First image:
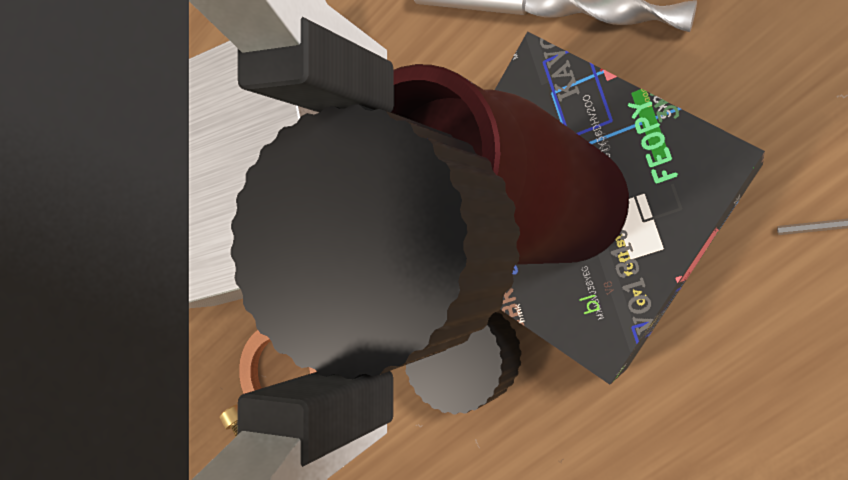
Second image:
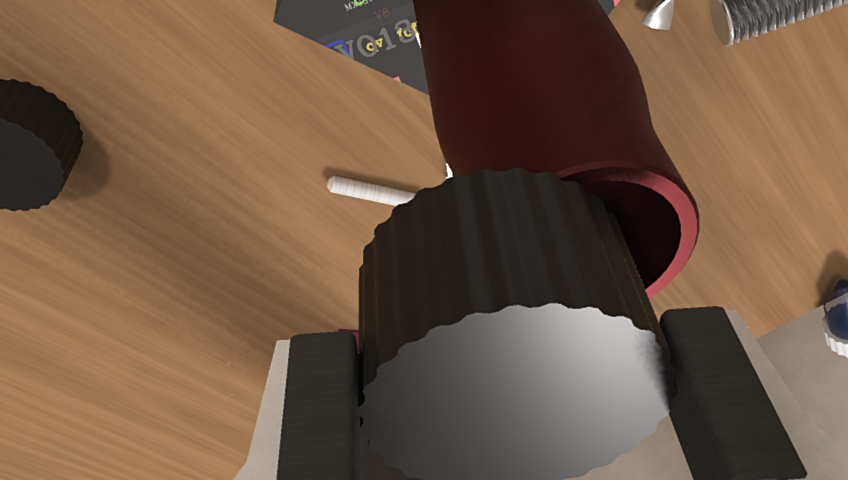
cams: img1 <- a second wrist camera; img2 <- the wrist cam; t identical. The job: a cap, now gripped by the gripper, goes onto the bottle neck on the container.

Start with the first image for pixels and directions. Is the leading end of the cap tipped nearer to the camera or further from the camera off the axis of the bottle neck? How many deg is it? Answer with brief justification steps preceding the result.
If it were straight, the cap would be seen about 26° from end-on
It's seen about 26° from end-on
Its tail end leans 26 - 26 = 0°
=> 0°

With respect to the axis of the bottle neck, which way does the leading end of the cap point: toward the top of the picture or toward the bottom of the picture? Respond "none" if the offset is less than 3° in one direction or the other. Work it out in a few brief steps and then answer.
Leading end at (411, 241)
20 mm back along its center line: (360, 241)
If it were straight, that would be at (359, 239)
The difference has a component of 2.2 px toward the bottom of the picture
At about 5.91 px/mm, that's 2.2 / 5.91 = 0.4 mm
Its tail end leans asin(0.4 / 20) = 1° that way, so its leading end points toward the top of the picture
=> none

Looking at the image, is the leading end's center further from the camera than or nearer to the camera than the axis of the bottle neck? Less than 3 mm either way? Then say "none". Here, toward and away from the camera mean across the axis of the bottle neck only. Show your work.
The first image: leading end at (411, 241), bottle neck at (410, 156)
The second image: leading end at (491, 275), bottle neck at (590, 252)
Let g be the gap along the axis, d the offset away from the first image's camera, and s the offset downward in the first image
s ≈ 16.5 mm
In the first image it looks -4.8 mm out along the axis: 0.46 g + 0.88 d - 0.11 s = -4.8
In the second image it looks -2.1 mm out along the axis: 0.72 g - 0.58 d - 0.37 s = -2.1
Solving: g = 2.0 mm, d = -4.4 mm
=> Nearer

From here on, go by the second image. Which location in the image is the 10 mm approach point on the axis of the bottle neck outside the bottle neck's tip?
(607, 296)

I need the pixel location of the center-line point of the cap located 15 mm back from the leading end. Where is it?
(505, 345)

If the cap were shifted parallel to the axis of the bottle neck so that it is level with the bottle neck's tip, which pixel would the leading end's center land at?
(489, 266)

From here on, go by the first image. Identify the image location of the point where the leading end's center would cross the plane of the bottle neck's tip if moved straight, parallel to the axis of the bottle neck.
(415, 241)

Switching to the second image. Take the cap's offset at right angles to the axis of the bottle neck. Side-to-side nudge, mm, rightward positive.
16.7 mm
